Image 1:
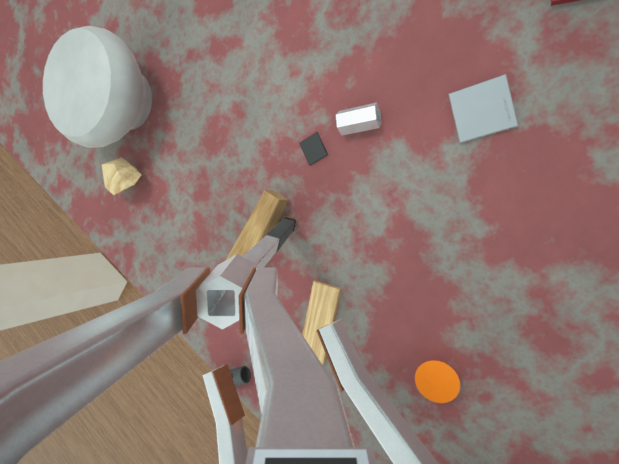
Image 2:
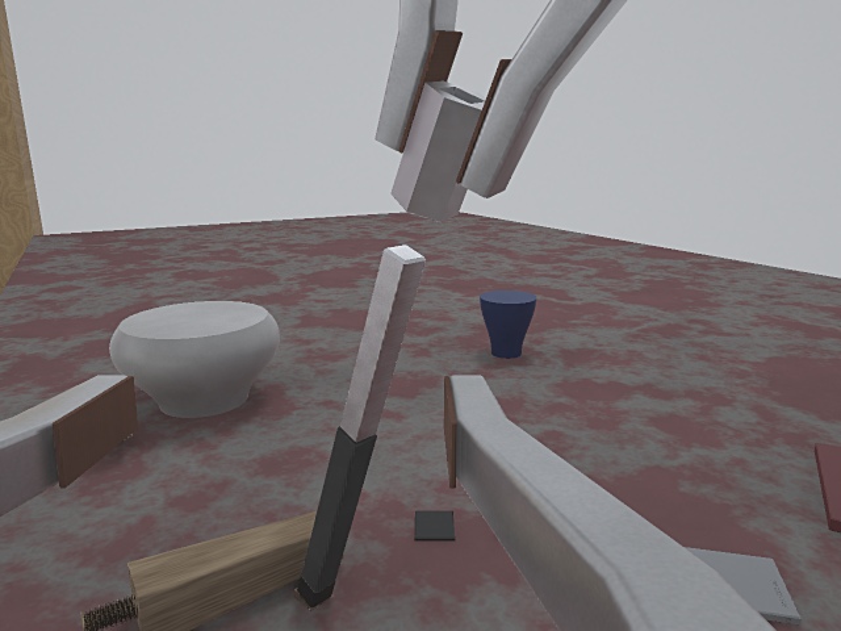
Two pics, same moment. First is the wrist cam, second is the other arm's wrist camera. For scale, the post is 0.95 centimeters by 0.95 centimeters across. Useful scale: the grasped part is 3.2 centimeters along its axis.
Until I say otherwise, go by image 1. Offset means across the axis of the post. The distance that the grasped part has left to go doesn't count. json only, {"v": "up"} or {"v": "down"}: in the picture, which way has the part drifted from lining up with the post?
{"v": "up"}
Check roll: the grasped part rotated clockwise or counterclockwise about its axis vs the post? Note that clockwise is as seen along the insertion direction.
counterclockwise
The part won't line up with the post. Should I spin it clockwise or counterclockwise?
Spin it 15° clockwise.
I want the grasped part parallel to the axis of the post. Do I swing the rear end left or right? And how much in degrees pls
left, 5 degrees
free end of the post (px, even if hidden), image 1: (245, 271)
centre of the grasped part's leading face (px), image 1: (238, 275)
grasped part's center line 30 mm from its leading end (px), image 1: (222, 301)
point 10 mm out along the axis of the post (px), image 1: (239, 277)
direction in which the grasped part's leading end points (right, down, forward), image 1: [0.00, -0.19, 0.98]
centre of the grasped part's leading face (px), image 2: (424, 205)
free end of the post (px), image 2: (405, 252)
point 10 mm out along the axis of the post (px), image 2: (413, 221)
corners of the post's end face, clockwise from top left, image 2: (386, 247), (406, 244), (424, 256), (405, 260)
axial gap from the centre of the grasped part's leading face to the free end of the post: 15 mm
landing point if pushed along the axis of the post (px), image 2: (411, 251)
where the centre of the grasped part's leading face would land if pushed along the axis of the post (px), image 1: (246, 267)
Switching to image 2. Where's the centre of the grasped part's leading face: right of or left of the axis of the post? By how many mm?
right, 2 mm
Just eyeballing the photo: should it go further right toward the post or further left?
It should go further left.
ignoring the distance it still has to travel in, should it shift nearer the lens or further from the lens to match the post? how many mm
nearer the lens, 2 mm
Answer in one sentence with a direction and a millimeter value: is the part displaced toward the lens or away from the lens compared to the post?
It is displaced 2 mm away from the lens.
